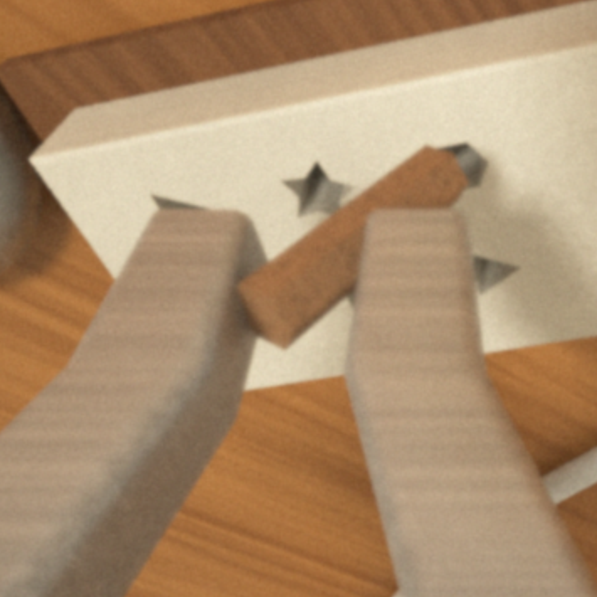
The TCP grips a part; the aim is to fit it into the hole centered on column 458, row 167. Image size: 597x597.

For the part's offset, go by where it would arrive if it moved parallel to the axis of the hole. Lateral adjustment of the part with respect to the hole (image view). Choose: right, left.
Right
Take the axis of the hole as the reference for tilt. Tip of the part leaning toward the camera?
Yes
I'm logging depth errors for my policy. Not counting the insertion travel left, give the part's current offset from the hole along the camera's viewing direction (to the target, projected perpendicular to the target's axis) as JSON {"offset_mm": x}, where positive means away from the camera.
{"offset_mm": -6.2}
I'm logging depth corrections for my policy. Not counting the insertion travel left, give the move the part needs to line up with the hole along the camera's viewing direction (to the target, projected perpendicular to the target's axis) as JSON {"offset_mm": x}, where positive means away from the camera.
{"offset_mm": 6.2}
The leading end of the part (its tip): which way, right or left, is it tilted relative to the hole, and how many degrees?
Right, 32°
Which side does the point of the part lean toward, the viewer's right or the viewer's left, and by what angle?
The viewer's right, 32°
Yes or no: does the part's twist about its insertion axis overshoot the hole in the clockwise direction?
Yes
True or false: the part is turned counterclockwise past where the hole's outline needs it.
False
